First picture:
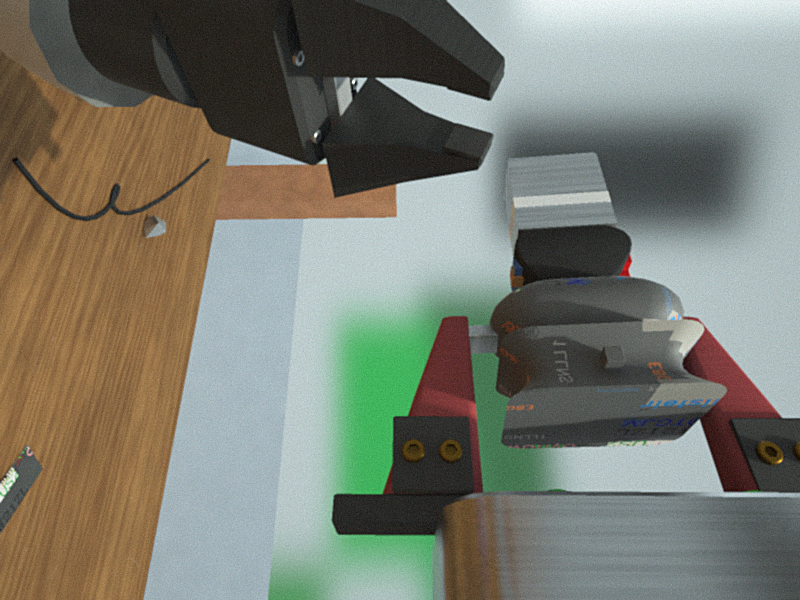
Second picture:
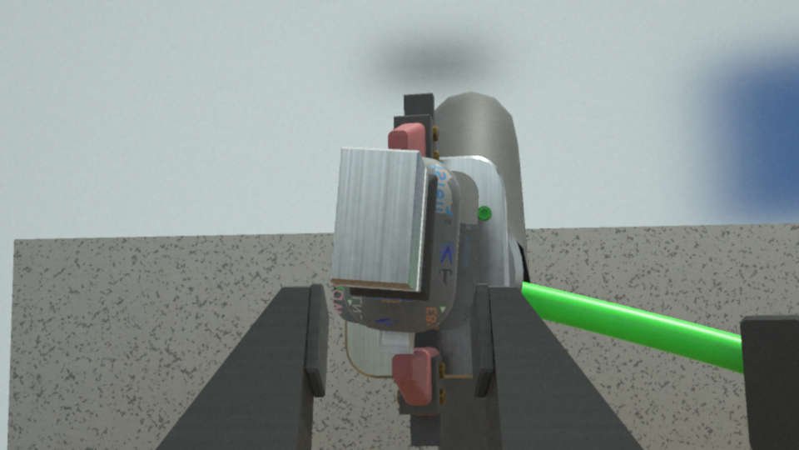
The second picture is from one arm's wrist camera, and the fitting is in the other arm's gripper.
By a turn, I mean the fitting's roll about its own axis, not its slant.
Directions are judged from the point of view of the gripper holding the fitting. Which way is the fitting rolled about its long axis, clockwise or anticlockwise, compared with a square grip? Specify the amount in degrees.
Anticlockwise, 5°

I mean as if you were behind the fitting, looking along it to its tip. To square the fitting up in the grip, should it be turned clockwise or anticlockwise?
Clockwise

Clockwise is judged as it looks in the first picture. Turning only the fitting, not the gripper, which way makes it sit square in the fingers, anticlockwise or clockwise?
Clockwise
